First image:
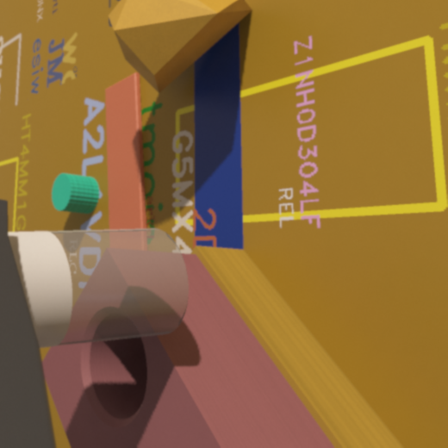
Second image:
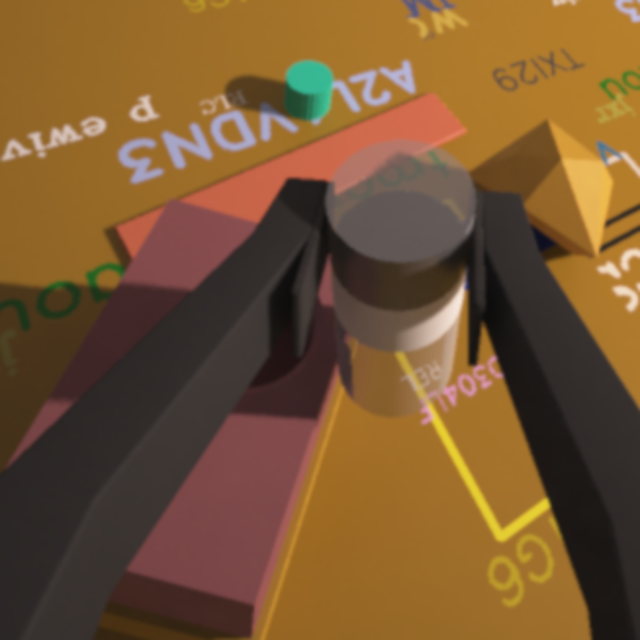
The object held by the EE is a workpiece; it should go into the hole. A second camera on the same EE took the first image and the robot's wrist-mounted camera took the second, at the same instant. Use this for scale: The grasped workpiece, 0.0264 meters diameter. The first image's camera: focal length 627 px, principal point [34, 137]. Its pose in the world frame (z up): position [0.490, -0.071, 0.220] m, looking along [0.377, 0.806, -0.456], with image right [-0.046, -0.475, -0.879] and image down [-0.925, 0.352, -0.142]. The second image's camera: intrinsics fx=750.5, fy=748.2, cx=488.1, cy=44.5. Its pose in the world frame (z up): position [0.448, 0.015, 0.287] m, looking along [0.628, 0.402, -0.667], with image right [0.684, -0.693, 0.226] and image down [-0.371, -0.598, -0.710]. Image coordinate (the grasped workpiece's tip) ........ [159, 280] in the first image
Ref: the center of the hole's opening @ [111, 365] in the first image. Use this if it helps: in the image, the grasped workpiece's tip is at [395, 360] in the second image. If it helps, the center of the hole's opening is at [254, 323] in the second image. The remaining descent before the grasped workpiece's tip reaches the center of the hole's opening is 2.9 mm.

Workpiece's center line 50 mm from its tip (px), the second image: [400, 239]
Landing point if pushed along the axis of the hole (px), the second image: [394, 366]
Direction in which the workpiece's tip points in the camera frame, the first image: [0.92, 0.03, 0.39]
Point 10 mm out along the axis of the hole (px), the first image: [81, 366]
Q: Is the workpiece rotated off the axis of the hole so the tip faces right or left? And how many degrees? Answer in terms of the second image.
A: Right, 7.4°
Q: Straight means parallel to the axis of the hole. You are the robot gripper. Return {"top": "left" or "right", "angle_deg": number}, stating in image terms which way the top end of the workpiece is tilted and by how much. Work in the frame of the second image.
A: {"top": "left", "angle_deg": 7.4}
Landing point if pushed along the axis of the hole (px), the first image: [168, 280]
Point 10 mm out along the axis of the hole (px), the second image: [254, 302]
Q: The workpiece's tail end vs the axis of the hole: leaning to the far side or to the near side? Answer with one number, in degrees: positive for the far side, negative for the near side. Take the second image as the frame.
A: +1.1
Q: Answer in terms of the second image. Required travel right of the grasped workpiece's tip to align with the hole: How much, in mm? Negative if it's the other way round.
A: -34
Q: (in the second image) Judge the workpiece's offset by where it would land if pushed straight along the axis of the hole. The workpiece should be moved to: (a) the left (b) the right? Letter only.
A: a
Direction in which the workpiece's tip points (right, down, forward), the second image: [-0.10, 0.74, 0.67]
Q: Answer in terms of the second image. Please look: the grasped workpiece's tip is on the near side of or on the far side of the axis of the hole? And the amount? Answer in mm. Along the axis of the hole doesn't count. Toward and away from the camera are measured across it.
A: Near side, 6 mm
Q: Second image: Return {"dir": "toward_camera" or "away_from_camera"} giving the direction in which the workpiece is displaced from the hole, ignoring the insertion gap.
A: {"dir": "toward_camera"}
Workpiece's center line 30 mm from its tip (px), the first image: [53, 287]
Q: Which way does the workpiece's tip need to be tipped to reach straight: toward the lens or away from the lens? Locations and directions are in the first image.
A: Away from the lens, by 5.6°.
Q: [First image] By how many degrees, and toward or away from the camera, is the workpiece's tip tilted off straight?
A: 5.6 degrees, toward the camera.
